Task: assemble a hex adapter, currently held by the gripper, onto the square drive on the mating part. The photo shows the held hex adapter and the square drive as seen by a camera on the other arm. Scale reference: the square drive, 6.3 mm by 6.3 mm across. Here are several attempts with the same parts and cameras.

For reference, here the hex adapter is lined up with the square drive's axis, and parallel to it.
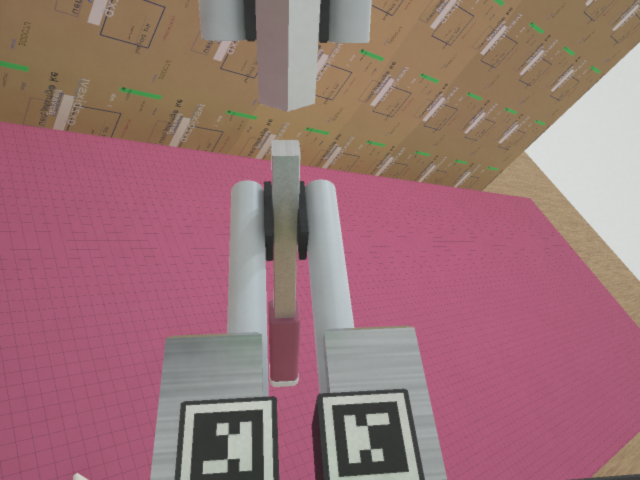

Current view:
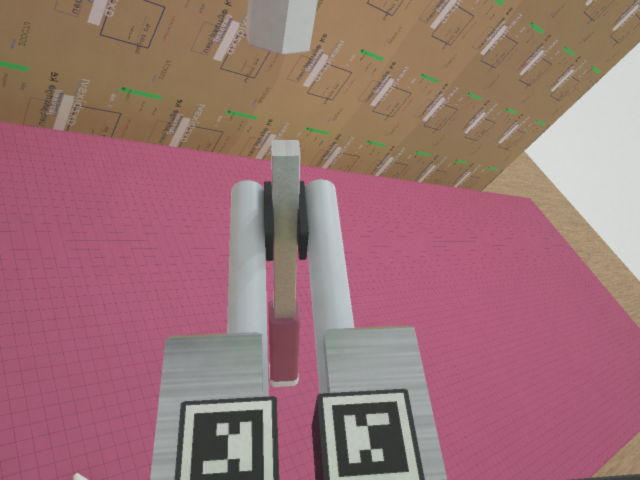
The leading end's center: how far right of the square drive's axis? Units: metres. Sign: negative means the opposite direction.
-0.0019
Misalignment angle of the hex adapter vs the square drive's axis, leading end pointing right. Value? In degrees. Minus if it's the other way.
-7
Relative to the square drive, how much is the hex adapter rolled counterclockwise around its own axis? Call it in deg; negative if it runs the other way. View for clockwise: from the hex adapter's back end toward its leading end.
6
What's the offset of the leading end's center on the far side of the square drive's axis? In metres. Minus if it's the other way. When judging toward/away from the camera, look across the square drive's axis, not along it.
-0.0006
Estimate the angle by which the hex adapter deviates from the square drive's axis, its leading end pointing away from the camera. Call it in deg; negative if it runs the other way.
-5
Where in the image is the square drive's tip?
(285, 147)
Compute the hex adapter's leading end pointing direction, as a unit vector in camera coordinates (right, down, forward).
[-0.18, 0.77, 0.61]

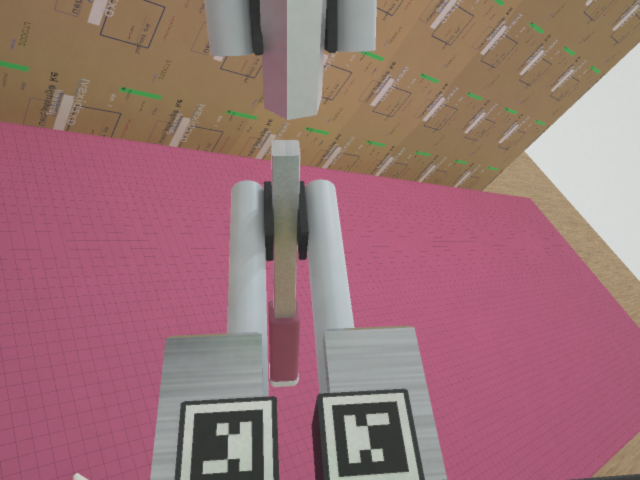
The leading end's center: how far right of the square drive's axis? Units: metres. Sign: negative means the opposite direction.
0.0015
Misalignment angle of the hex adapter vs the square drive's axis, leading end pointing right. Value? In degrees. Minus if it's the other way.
1
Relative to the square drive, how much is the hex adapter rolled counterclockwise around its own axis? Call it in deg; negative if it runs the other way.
-14
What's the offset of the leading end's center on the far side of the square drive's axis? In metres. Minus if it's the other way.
0.0032
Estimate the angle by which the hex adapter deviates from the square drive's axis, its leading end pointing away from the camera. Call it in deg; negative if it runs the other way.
4
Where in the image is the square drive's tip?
(285, 147)
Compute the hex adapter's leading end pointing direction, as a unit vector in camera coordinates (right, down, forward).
[-0.05, 0.68, 0.73]

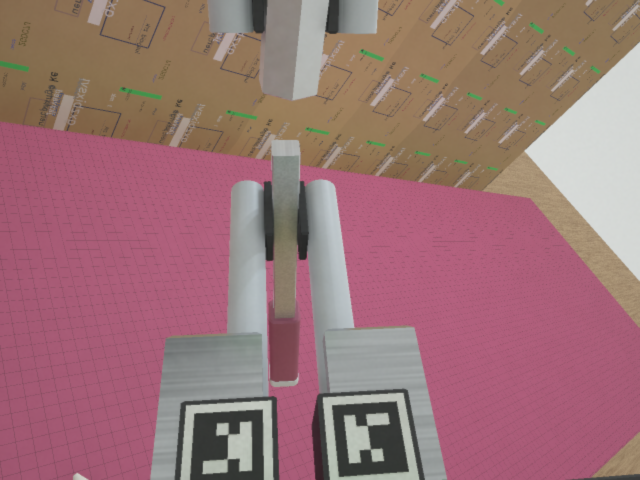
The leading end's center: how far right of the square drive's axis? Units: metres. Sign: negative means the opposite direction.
0.0003
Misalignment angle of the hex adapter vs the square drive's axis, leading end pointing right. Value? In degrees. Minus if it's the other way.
-4
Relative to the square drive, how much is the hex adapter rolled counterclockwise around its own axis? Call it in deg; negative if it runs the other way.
6
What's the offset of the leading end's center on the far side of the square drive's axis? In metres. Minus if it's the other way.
0.0031
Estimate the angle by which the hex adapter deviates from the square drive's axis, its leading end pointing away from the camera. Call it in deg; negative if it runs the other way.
-4
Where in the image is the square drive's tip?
(285, 147)
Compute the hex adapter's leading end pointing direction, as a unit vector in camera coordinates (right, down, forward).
[-0.13, 0.77, 0.63]

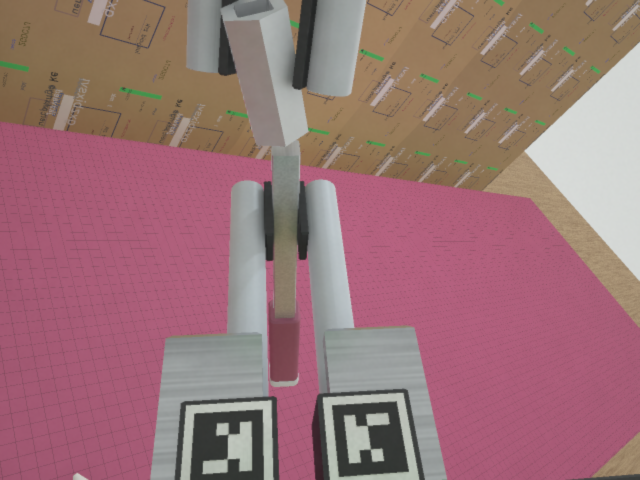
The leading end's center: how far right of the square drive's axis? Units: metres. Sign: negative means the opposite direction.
-0.0013
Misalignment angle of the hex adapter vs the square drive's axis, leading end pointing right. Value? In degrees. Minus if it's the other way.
11
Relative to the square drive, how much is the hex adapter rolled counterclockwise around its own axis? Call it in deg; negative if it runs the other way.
10
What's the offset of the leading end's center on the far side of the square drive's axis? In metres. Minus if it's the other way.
-0.0009
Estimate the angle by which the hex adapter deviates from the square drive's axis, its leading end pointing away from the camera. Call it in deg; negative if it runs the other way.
1
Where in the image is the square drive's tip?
(285, 147)
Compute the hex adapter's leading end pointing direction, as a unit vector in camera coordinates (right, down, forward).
[0.13, 0.71, 0.70]

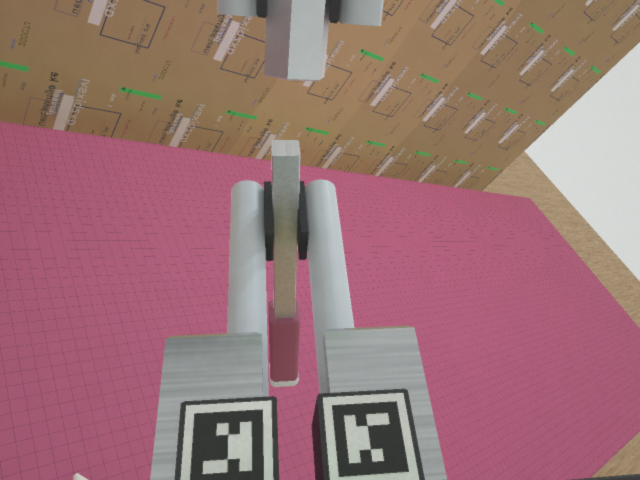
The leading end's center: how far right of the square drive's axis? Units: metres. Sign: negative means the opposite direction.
0.0017
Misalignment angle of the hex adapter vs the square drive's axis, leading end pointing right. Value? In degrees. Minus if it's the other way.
-3
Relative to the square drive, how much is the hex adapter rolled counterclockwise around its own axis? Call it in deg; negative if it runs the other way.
-17
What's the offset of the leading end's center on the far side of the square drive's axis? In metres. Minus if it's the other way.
0.0032
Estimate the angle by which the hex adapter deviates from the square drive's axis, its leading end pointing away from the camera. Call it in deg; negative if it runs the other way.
-19
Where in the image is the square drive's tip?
(285, 147)
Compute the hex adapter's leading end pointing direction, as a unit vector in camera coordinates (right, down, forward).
[-0.09, 0.91, 0.42]

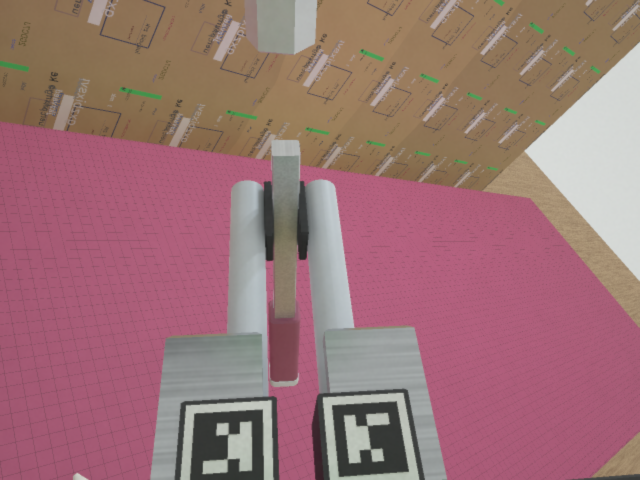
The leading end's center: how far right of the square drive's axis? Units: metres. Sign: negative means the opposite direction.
-0.0012
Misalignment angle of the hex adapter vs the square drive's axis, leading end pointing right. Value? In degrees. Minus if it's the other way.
0
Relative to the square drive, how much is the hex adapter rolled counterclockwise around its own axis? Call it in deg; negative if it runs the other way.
20
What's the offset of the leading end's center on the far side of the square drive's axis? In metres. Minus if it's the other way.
-0.0007
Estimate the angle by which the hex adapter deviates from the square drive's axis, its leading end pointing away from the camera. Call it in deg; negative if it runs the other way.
0
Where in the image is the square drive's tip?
(285, 147)
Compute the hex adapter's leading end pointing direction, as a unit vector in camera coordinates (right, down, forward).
[-0.05, 0.72, 0.69]

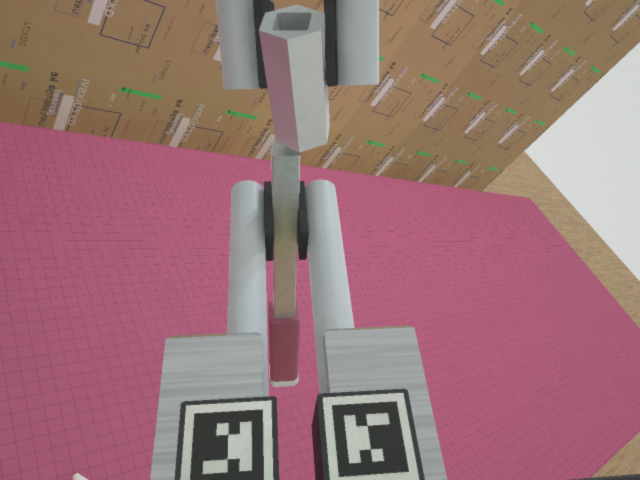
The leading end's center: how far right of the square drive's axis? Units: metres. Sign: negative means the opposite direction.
0.0039
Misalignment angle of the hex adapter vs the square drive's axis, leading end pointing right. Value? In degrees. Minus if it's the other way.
6
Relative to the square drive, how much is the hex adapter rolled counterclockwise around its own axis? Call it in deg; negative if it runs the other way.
-11
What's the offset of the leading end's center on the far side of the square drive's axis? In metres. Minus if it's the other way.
0.0023
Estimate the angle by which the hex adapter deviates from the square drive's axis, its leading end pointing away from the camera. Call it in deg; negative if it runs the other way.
7
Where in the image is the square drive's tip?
(285, 147)
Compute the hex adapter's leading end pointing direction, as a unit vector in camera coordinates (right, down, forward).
[0.05, 0.64, 0.77]
